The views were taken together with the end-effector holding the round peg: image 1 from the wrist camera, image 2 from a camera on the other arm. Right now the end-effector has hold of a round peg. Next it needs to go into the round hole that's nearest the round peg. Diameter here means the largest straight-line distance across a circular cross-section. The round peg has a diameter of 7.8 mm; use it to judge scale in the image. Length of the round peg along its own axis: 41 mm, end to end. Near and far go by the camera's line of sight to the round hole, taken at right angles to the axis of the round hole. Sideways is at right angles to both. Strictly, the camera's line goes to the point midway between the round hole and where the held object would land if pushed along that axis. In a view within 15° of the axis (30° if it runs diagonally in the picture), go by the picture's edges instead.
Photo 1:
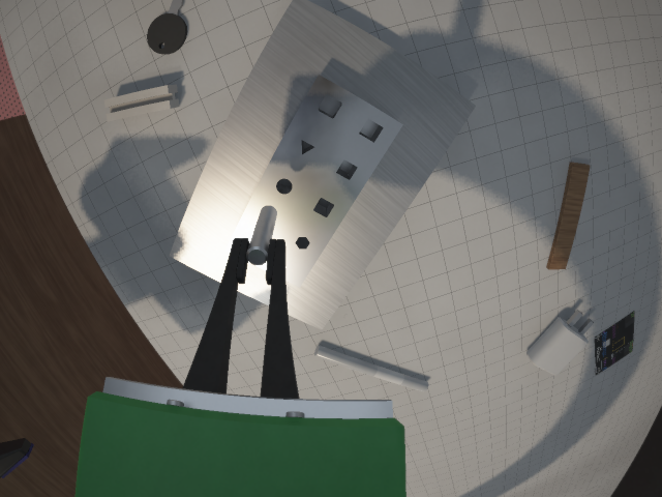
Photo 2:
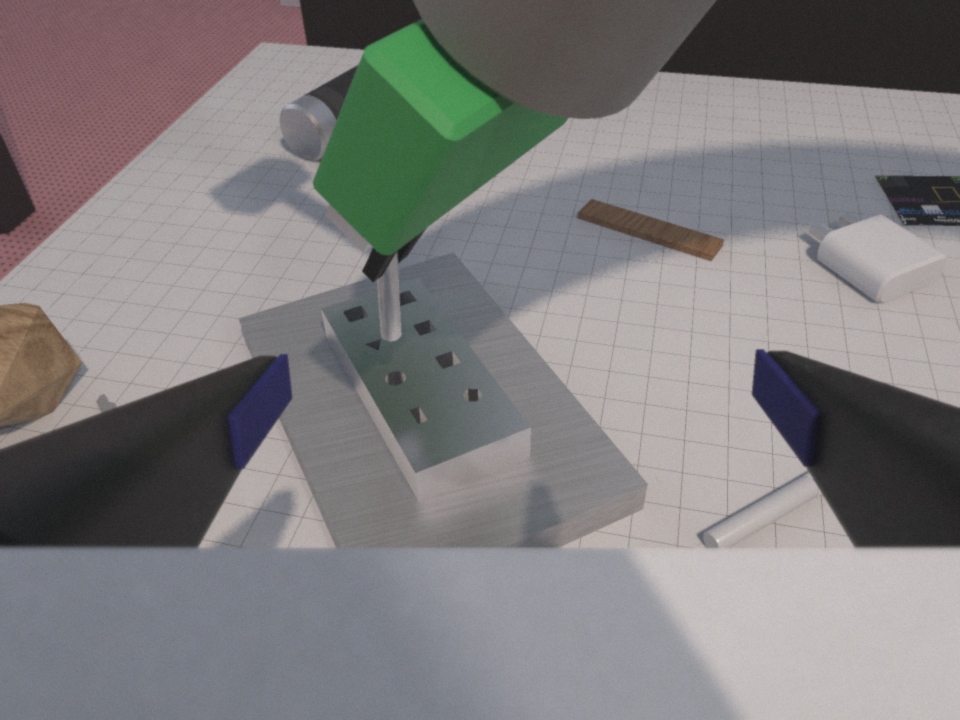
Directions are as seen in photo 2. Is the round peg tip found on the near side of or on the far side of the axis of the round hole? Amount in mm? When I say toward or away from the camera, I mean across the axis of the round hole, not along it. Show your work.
Photo 2: tip at [391, 336], round hole at [395, 378]
Photo 1: tip at [268, 212], round hole at [284, 186]
Let g be the gap along the axis, d the offset away from photo 2's camera, and s the offset to the right in photo 2
s ≈ 0.4 mm
In photo 2 it looks 16.2 mm out along the axis: 0.72 g + 0.69 d = 16.2
In photo 1 it looks 13.5 mm out along the axis: 0.3 g - 0.88 d + 0.38 s = 13.5
Solving: g = 27.9 mm, d = -5.7 mm
=> near side, 5.7 mm

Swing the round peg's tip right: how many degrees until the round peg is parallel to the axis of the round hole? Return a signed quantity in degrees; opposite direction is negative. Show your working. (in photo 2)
Tip at [391, 336]
30 mm back along its center line: [387, 272]
If it were straight, that would be at [383, 272]
The difference has a component of 4.5 px right
At about 2.81 px/mm, that's 4.5 / 2.81 = 1.6 mm
Its back end leans asin(1.6 / 30) = 3° that way, so its tip points left
=> +3

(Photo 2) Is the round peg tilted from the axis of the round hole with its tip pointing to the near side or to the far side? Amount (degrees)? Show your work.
If it were straight, the round peg would be seen about 49° from end-on
It's seen about 50° from end-on
Its back end leans 50 - 49 = 1° to the far side, so its tip points to the near side
=> near side, 1°

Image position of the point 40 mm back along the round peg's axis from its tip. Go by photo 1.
[257, 255]

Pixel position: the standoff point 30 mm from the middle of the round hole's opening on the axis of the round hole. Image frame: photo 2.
[388, 322]

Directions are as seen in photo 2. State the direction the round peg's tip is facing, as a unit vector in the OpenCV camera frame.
[-0.03, 0.75, 0.66]

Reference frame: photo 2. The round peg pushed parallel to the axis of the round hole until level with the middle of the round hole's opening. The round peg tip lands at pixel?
[397, 387]

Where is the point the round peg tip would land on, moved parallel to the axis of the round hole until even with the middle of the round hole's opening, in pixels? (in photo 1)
[276, 194]

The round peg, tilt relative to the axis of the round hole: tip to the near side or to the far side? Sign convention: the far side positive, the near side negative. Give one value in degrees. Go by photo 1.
-1

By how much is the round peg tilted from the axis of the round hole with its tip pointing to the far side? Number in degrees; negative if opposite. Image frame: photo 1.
-1
